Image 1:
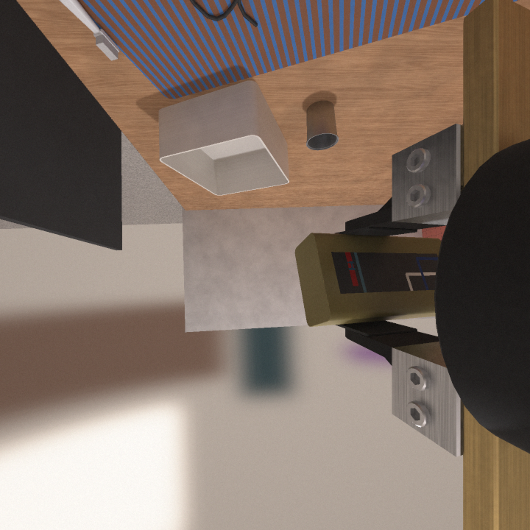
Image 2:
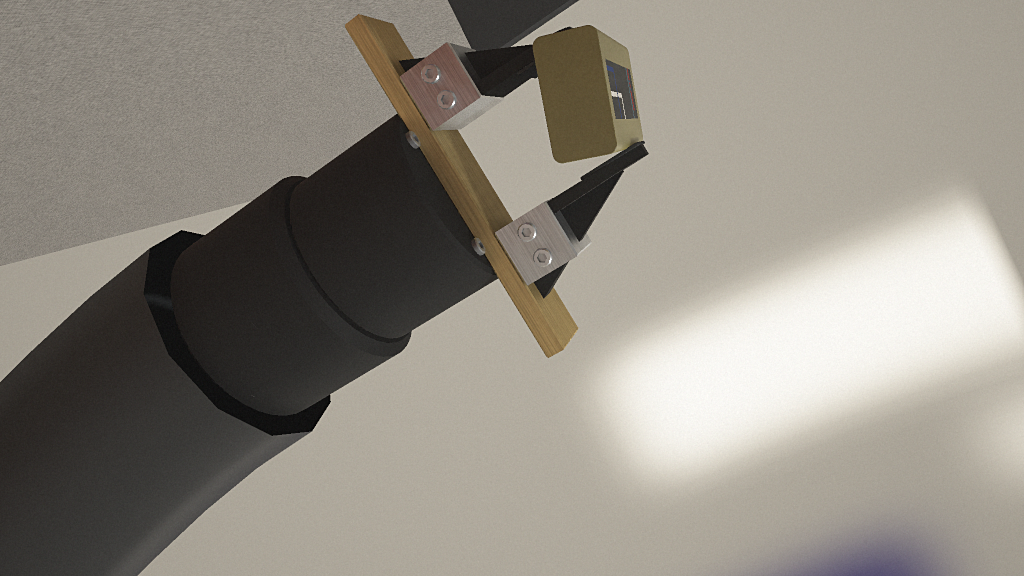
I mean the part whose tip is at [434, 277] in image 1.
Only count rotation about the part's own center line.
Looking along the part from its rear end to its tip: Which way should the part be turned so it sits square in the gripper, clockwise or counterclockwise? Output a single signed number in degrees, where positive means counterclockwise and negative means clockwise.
-21.0
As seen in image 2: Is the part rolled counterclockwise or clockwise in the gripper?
clockwise
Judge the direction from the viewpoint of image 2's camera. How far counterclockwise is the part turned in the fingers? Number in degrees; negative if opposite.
-21.0
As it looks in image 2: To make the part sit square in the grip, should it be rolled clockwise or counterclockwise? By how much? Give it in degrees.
counterclockwise, 21.0°
